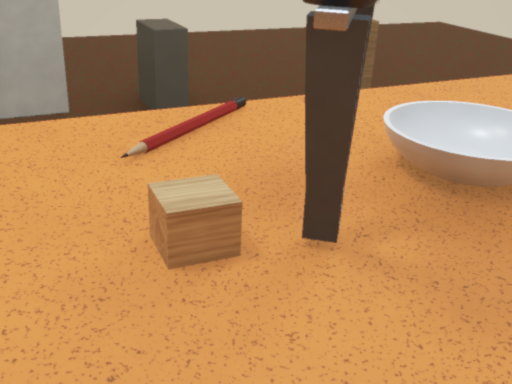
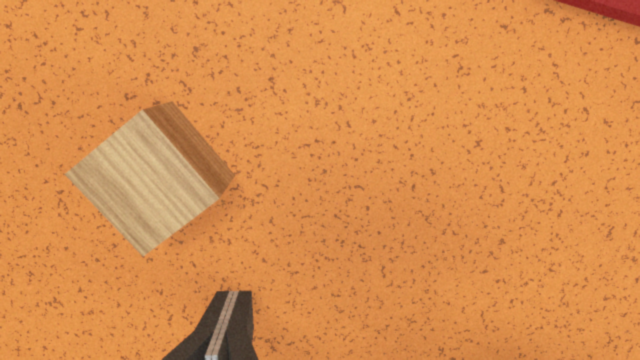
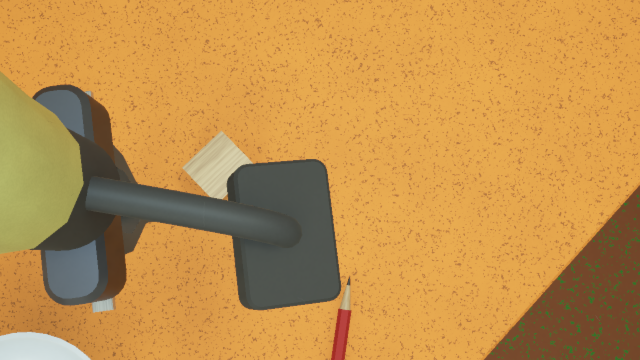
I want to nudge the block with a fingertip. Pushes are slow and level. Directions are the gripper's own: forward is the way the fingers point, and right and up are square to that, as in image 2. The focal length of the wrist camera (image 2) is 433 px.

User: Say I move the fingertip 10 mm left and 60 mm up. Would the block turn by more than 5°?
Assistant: Yes.

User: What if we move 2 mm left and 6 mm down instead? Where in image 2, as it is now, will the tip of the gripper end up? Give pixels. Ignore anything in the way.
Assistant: (231, 323)

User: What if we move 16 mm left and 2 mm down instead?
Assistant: (195, 314)
